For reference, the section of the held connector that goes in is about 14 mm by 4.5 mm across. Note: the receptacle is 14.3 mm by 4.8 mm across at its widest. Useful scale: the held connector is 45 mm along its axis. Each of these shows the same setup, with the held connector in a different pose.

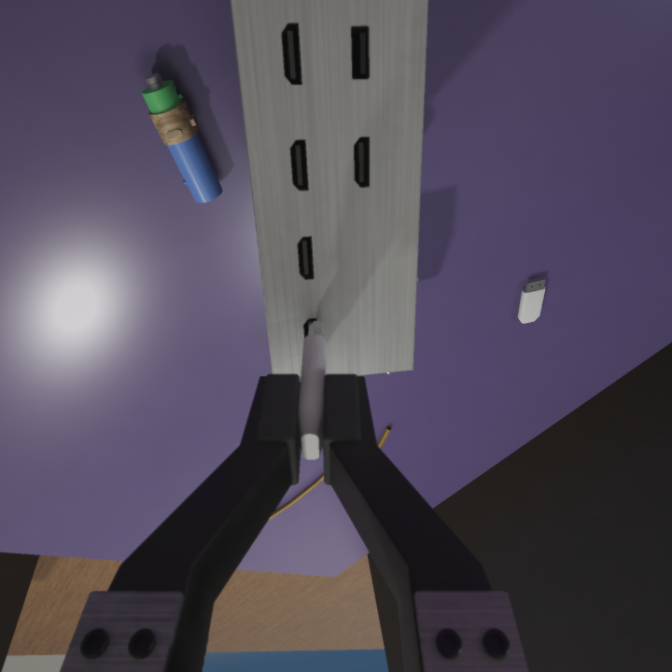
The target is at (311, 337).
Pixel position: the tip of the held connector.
(316, 336)

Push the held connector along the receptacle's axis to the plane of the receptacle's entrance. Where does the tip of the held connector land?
(315, 333)

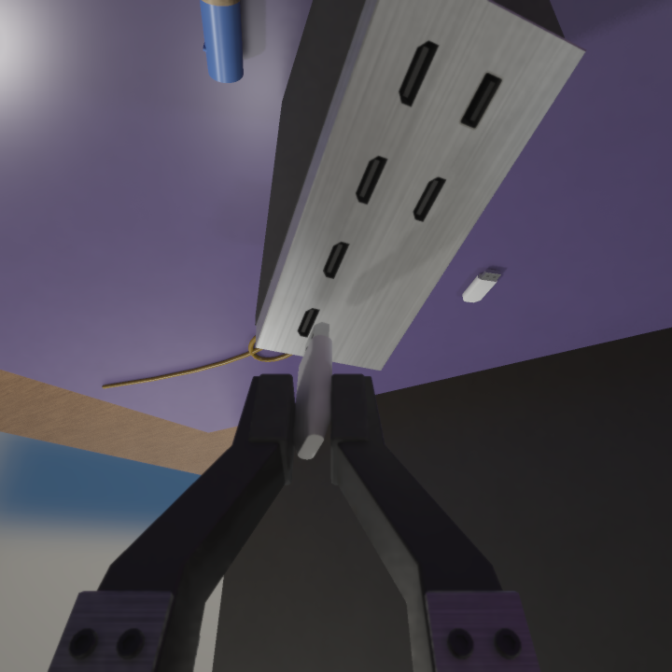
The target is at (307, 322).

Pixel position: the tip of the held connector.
(316, 336)

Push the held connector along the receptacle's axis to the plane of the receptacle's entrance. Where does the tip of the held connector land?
(314, 319)

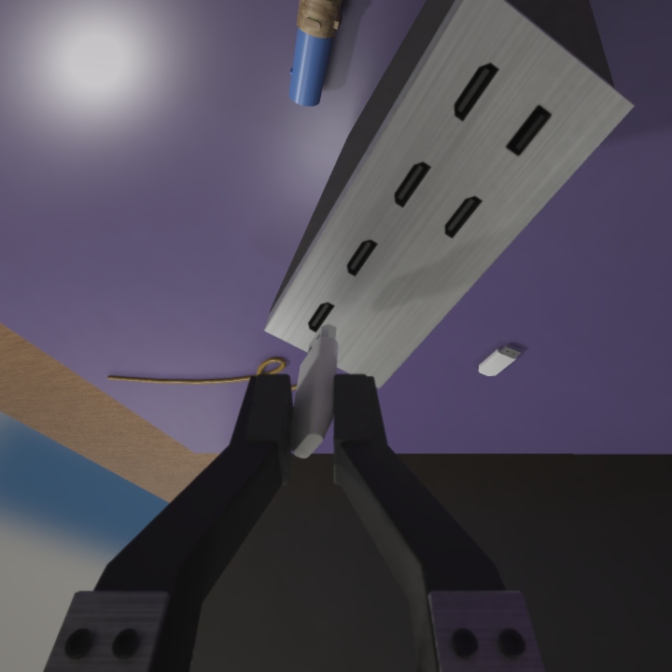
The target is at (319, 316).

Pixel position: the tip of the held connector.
(321, 337)

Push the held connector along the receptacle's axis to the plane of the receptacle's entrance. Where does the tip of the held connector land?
(324, 319)

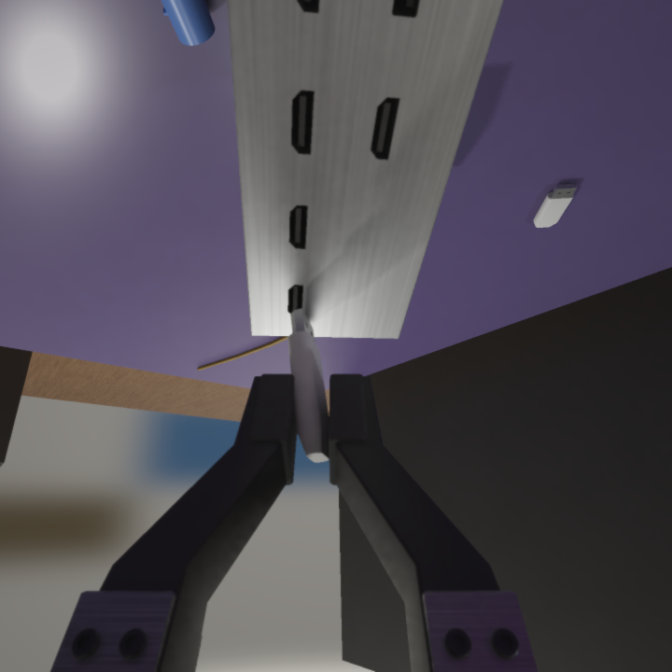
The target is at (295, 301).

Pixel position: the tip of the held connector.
(301, 319)

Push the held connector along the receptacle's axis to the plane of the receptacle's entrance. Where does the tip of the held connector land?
(301, 313)

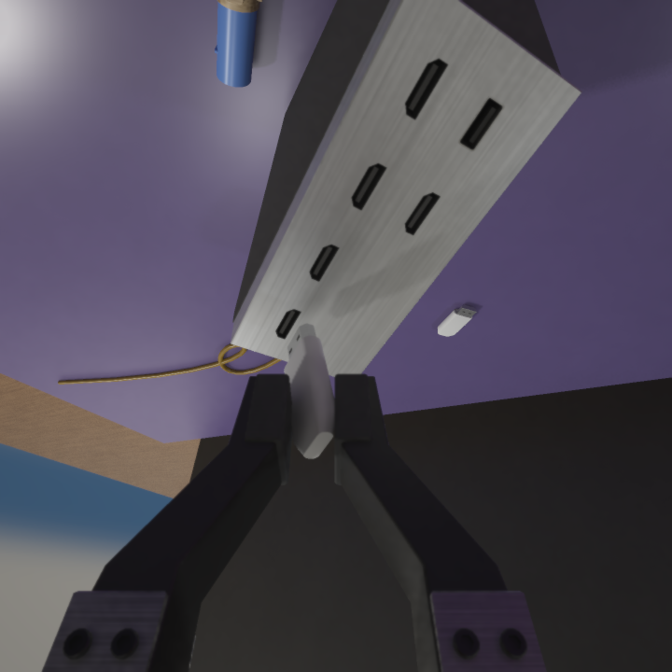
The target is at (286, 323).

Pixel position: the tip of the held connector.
(298, 338)

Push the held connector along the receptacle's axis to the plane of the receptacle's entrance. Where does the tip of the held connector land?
(298, 323)

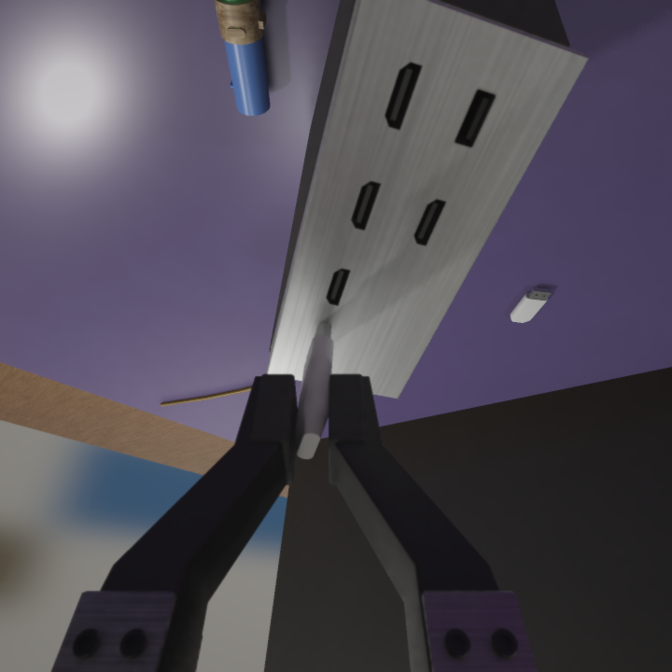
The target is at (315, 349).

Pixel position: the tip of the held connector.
(320, 337)

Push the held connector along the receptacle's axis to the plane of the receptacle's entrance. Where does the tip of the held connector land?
(320, 336)

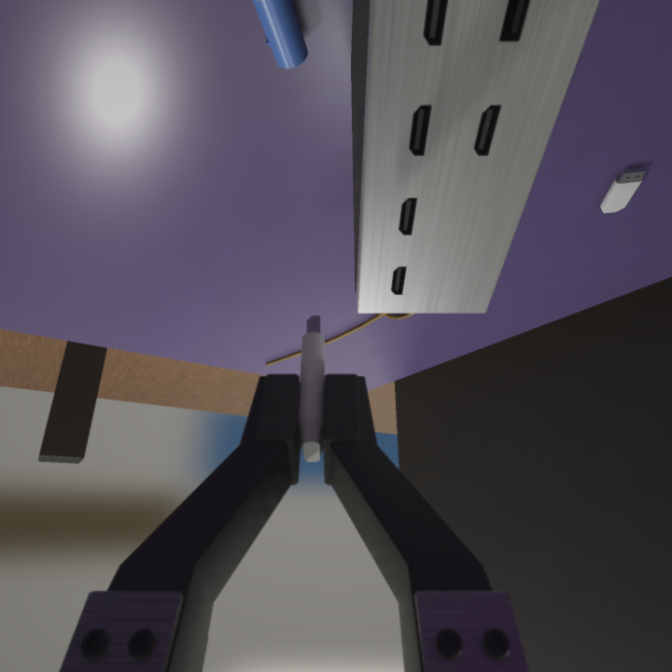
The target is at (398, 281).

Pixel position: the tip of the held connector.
(314, 329)

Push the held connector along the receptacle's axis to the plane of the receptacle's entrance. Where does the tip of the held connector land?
(316, 279)

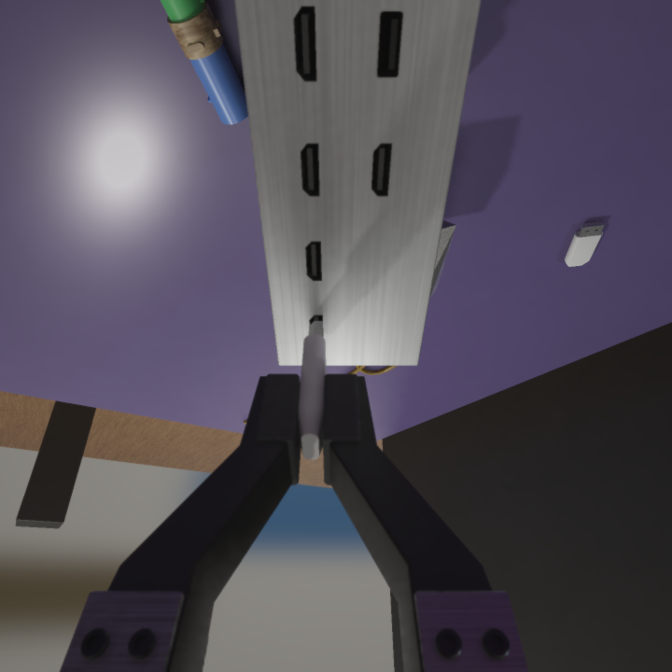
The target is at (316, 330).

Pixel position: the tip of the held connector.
(316, 336)

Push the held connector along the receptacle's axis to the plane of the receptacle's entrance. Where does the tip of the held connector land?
(316, 330)
